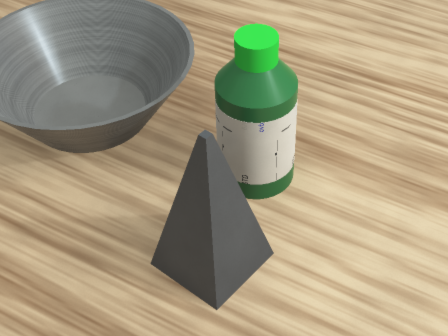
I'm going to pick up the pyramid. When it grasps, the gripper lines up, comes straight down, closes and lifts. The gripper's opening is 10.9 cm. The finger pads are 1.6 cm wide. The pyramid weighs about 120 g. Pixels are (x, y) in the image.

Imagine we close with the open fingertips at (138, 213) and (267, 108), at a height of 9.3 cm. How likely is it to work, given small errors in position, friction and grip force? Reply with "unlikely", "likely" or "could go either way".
likely
